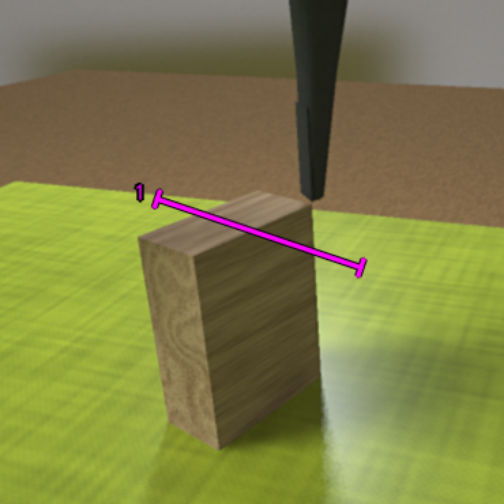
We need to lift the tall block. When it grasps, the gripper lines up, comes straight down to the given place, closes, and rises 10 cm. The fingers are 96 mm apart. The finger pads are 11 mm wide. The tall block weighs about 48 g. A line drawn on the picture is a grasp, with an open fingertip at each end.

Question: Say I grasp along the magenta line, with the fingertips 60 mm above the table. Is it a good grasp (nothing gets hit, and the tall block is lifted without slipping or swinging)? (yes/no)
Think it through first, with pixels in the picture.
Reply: Open fingertips: (157, 199) and (360, 267)
Way in: clear.
The fingers overlap it by 6 mm from their tips.
Width at the pads: 24 mm
Once gripped, the pads press on it head-on.
Weight: about 48 g
Center of mass: (239, 314), 8 mm horizontally from the middle of where it's gripped
The pads can hold that.
Answer: yes
